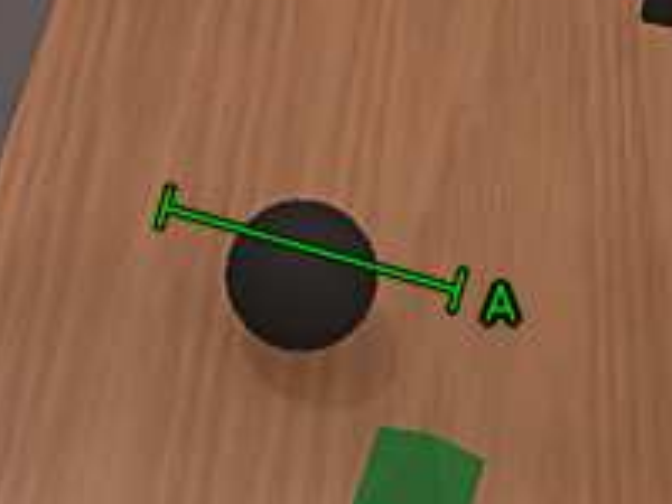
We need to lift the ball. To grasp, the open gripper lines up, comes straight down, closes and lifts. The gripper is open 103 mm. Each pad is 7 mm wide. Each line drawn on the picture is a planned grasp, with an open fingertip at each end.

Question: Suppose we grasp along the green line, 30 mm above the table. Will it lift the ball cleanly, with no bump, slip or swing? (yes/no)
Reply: yes
